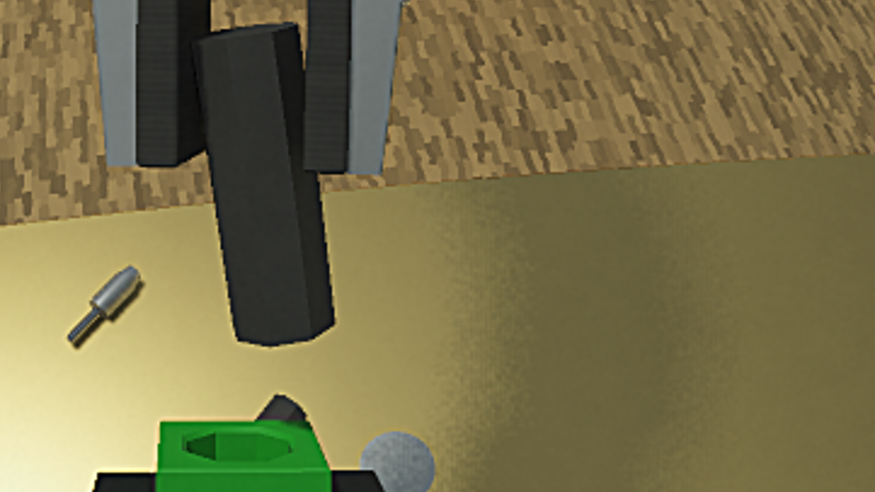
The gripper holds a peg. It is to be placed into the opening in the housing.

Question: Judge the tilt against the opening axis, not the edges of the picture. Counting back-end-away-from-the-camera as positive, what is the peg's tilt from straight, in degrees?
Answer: -10.8 degrees
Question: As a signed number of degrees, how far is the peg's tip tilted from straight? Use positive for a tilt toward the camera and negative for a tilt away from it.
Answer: -10.8°
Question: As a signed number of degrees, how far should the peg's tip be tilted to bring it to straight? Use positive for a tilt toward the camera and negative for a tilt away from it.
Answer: +10.8°
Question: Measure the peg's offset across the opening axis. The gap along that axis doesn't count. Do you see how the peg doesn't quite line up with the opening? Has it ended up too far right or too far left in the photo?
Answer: It's ended up too far right.
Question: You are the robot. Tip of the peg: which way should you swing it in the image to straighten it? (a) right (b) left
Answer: b
